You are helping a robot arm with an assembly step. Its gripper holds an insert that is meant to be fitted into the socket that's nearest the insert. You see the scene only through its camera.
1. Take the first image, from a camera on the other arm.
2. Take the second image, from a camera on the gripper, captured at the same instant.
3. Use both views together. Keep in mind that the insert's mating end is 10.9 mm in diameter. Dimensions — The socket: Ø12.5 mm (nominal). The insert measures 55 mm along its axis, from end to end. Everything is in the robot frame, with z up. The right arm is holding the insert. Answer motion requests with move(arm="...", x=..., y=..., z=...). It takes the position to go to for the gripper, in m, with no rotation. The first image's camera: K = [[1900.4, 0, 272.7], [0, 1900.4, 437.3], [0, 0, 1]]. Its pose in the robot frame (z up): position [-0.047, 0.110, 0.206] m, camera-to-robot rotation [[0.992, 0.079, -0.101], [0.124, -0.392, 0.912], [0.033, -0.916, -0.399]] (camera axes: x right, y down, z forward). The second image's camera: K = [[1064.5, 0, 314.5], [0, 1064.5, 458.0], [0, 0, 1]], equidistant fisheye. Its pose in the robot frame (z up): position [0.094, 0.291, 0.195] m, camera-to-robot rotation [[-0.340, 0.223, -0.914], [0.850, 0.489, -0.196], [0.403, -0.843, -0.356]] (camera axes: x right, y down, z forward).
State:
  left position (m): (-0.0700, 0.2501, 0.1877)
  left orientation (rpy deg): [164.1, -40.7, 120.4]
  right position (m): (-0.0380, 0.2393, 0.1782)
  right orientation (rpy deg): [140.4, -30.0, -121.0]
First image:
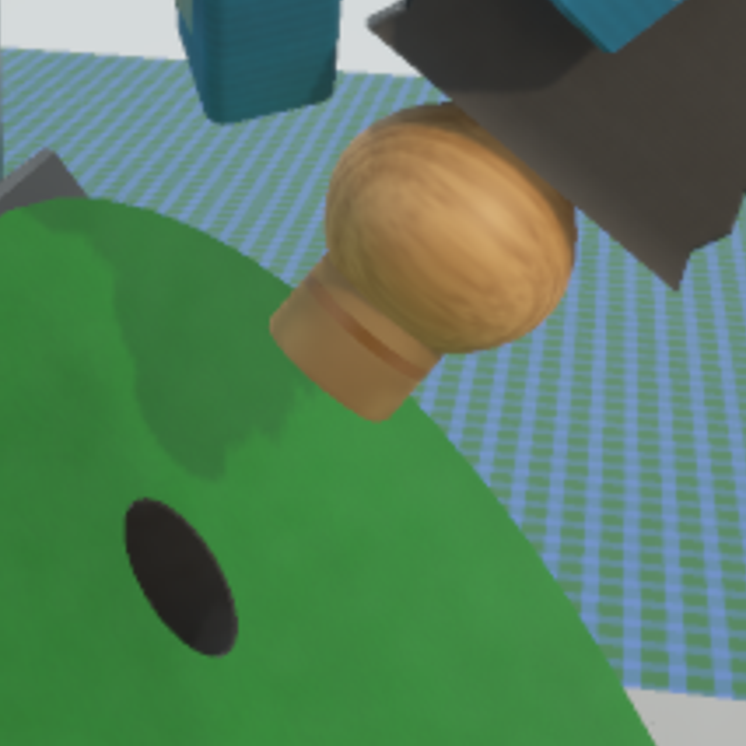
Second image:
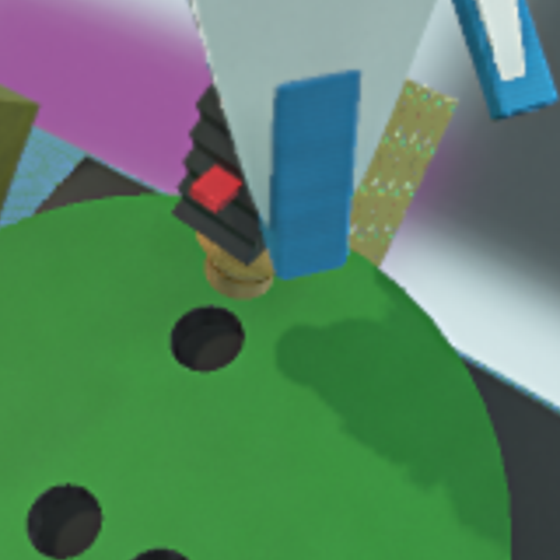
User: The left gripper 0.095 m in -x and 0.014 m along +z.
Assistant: move(arm="left", x=-0.1650, y=0.2501, z=0.2017)
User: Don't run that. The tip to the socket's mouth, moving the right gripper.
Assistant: move(arm="right", x=-0.0473, y=0.2353, z=0.1632)
